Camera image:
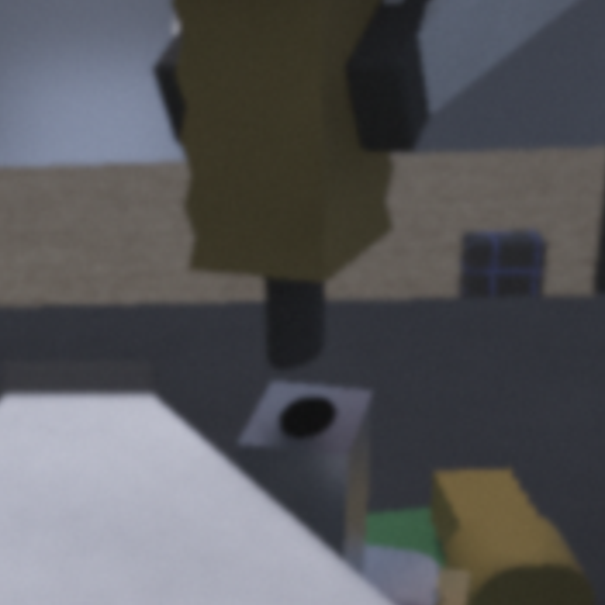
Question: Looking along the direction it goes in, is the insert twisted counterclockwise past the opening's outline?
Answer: No.
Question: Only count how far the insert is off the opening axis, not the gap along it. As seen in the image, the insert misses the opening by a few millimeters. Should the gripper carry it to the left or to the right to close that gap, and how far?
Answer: To the right, 1.4 mm
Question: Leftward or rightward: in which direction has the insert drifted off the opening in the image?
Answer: Leftward
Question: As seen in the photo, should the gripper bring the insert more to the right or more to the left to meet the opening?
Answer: It should bring it more to the right.
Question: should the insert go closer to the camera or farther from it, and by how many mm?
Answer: closer to the camera, 7.0 mm
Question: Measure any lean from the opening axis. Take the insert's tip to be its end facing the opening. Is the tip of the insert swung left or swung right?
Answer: It's swung right.
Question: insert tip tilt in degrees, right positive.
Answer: 2
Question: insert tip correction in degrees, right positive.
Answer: -2
